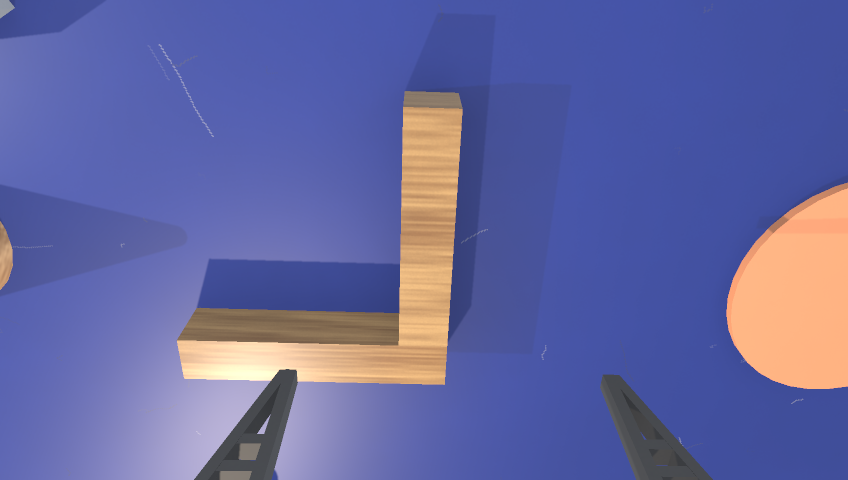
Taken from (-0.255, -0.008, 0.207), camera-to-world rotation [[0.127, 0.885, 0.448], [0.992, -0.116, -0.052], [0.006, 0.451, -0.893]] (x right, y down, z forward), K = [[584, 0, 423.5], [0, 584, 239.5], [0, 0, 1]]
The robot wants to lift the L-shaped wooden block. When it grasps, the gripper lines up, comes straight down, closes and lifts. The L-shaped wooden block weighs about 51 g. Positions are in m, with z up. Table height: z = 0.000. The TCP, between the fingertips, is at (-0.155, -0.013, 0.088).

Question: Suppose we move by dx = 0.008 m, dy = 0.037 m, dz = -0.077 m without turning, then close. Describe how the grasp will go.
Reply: A finger hits the L-shaped wooden block on the way in.
